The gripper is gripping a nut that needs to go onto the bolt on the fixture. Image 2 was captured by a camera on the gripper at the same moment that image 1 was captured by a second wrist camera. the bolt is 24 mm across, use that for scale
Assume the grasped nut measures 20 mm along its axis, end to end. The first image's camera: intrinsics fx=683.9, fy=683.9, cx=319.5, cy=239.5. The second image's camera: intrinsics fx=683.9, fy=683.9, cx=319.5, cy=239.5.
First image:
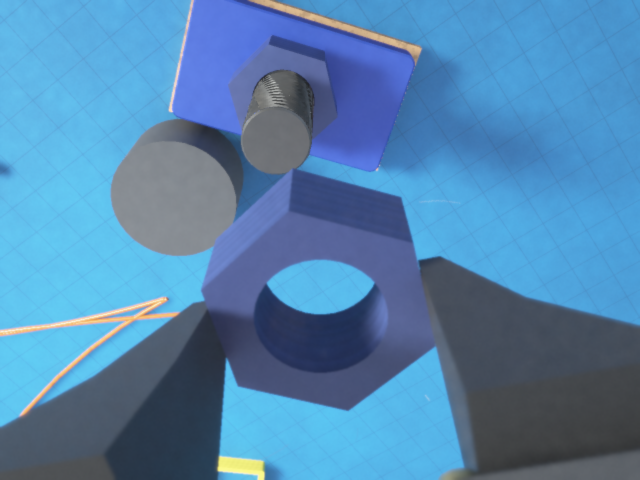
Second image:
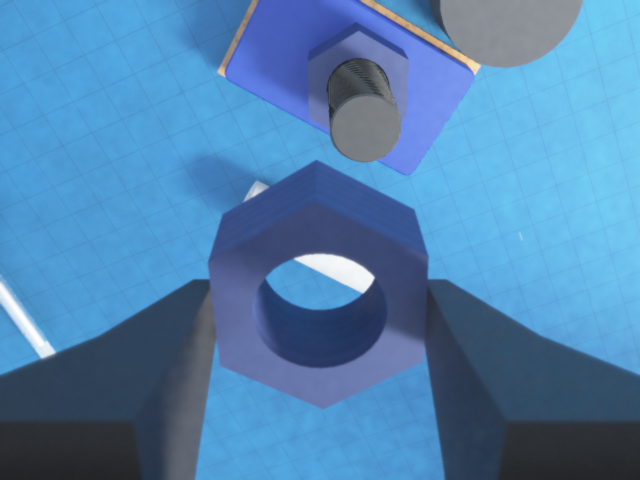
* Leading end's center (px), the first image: (320, 264)
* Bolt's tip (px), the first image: (276, 142)
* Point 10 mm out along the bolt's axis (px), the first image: (274, 152)
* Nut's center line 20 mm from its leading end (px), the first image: (320, 317)
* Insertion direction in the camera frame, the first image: [0.00, -0.45, 0.89]
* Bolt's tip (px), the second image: (365, 129)
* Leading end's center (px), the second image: (319, 260)
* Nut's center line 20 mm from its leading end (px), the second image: (319, 312)
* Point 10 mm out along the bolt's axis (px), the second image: (367, 139)
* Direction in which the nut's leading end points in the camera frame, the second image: [0.00, -0.45, 0.89]
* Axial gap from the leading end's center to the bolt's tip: 87.8 mm
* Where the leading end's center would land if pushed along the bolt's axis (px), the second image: (319, 129)
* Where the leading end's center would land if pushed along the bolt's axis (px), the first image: (320, 132)
